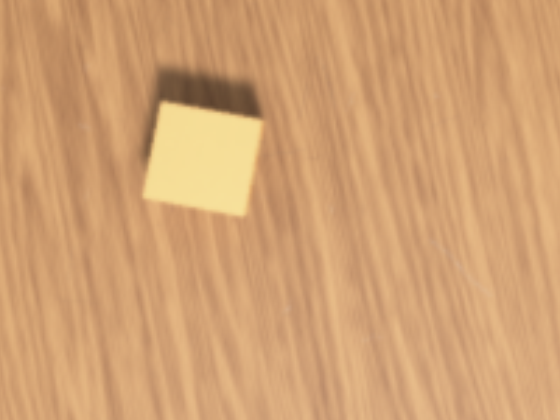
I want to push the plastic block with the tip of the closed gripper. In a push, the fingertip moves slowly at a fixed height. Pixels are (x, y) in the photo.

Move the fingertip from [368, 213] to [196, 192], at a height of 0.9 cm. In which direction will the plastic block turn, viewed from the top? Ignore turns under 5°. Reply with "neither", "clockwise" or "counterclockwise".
clockwise

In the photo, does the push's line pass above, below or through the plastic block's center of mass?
Below it

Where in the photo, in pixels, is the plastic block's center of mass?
[205, 158]

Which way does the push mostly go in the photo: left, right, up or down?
left
